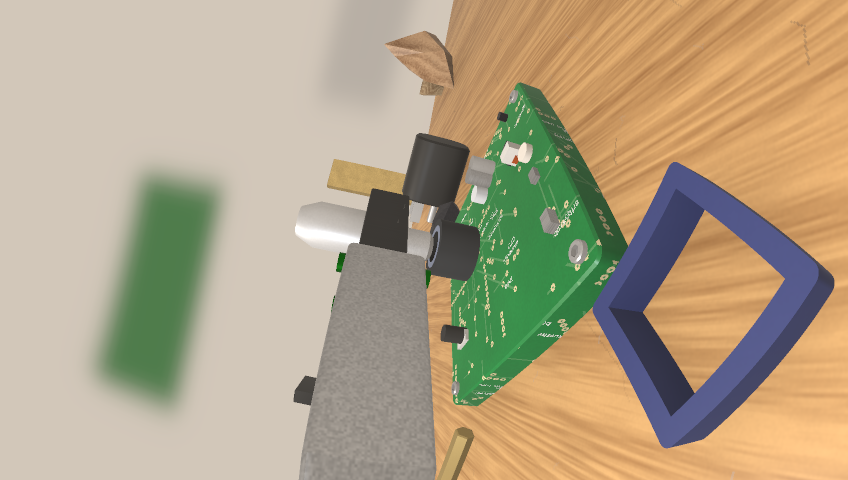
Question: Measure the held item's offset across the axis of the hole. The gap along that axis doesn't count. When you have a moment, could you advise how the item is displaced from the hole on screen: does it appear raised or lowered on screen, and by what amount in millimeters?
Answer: Lowered, 0.9 mm
